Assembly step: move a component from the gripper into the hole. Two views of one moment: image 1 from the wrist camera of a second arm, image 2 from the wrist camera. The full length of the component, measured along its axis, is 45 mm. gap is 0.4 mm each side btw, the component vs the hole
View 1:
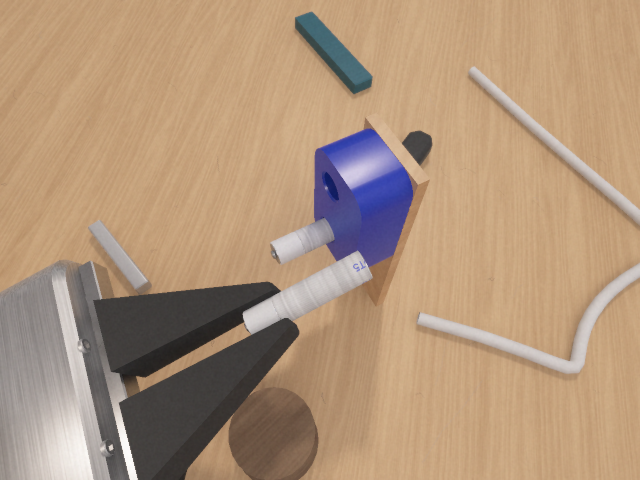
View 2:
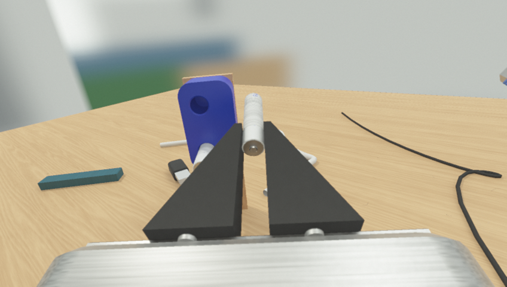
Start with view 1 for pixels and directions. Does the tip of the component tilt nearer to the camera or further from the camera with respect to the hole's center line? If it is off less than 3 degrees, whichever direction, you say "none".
nearer
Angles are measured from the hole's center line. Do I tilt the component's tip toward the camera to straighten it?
No.
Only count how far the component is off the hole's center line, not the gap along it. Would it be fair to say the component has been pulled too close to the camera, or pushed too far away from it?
pulled
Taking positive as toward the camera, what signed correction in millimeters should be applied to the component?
-15.8 mm
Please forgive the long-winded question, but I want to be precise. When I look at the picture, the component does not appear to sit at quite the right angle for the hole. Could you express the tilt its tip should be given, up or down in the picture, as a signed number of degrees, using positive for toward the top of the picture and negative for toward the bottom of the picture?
-3°
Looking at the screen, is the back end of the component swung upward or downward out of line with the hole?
downward
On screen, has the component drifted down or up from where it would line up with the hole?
Down
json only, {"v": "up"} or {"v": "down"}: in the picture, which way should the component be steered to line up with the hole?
{"v": "up"}
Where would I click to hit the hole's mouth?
(330, 187)
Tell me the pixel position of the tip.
(366, 263)
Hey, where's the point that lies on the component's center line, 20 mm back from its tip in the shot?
(313, 292)
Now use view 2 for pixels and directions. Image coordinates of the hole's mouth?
(199, 105)
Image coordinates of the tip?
(253, 100)
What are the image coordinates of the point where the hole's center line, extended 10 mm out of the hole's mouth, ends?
(196, 110)
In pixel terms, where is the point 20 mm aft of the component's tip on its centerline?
(253, 119)
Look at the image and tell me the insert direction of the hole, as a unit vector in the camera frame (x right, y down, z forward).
[-0.05, -0.39, 0.92]
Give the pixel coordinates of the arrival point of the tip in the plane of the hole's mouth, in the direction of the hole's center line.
(253, 98)
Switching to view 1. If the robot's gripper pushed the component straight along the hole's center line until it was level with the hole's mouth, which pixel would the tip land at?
(379, 257)
